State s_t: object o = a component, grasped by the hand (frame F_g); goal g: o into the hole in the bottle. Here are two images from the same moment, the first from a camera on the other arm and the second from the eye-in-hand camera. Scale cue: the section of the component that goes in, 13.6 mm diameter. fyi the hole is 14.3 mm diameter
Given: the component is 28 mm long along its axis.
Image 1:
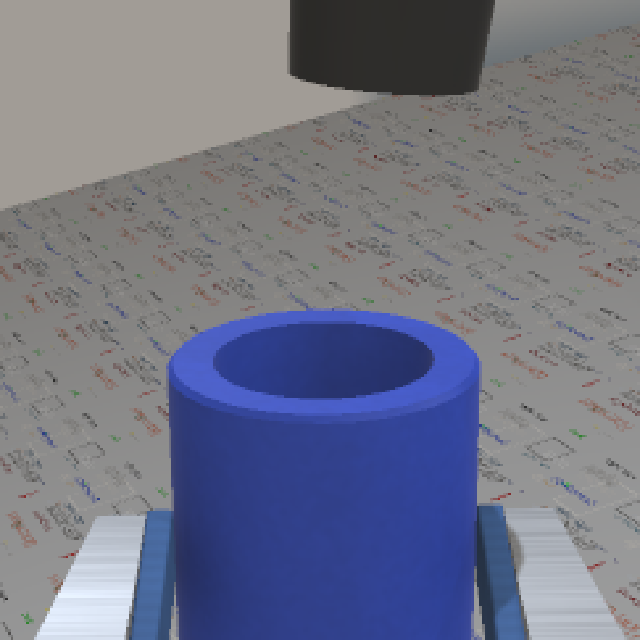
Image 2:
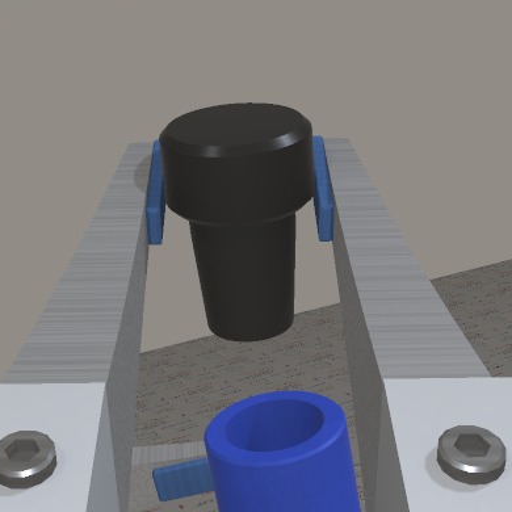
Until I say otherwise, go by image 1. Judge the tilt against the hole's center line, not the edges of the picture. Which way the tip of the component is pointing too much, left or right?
It points too much to the left.
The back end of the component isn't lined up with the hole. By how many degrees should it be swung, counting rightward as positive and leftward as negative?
-5°
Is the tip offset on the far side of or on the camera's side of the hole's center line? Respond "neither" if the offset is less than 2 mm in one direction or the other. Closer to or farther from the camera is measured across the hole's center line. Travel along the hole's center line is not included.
neither
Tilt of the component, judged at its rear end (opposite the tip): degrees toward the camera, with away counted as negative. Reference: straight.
-5°
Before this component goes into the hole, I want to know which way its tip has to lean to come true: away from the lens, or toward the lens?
Away from the lens
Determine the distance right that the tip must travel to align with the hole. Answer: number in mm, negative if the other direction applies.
-4
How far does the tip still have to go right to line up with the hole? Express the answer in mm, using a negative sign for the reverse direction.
-4
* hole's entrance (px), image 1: (323, 358)
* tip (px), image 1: (383, 80)
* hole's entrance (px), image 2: (273, 424)
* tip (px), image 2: (250, 320)
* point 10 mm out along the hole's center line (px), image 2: (262, 360)
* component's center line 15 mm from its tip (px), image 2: (242, 217)
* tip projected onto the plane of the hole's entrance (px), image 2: (272, 438)
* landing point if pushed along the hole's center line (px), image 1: (381, 360)
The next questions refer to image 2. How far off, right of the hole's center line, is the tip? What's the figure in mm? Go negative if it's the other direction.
-1
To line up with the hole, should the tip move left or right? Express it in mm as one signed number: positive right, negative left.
+1
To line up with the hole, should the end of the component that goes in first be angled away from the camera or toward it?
toward
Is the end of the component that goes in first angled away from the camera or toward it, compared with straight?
away
